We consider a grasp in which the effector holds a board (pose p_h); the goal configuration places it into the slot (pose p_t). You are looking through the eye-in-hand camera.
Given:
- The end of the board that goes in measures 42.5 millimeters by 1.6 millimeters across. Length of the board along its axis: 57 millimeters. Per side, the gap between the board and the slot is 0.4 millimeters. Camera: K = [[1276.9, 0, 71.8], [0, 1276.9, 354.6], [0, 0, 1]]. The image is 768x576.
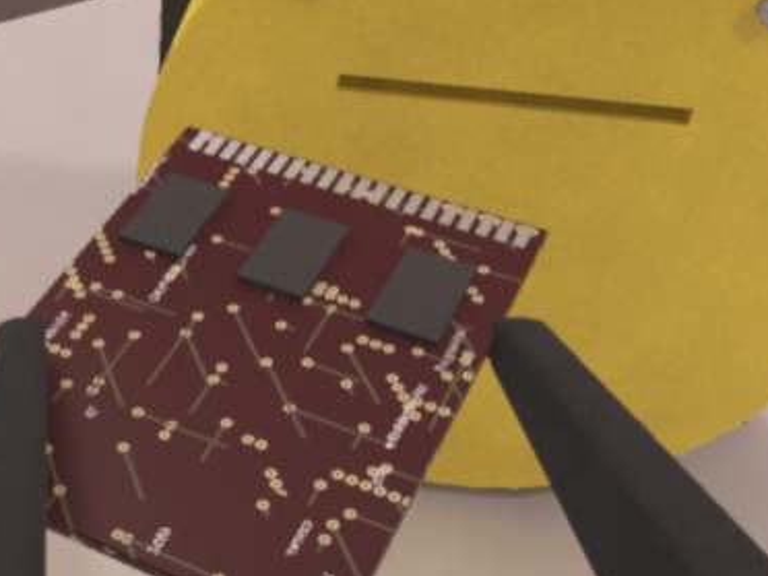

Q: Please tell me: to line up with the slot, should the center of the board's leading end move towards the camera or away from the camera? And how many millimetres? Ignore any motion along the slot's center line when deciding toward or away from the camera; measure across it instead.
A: Away, 3.5 mm
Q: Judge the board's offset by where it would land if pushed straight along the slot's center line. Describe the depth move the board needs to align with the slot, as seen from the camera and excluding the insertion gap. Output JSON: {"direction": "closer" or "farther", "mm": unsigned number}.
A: {"direction": "farther", "mm": 3.5}
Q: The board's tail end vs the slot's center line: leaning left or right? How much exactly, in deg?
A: Left, 18°
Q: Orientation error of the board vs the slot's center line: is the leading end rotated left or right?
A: Right
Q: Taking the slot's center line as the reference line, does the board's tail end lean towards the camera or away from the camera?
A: Away
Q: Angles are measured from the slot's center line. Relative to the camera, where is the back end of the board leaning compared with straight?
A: Away from the camera
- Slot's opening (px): (509, 99)
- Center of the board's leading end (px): (357, 179)
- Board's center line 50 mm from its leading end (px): (143, 491)
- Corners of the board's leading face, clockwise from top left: (190, 125), (546, 228), (543, 240), (190, 136)
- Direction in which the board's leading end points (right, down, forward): [0.51, -0.64, 0.57]
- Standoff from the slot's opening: 27.3 mm
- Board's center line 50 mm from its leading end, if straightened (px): (314, 478)
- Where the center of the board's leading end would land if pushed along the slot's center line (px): (372, 75)
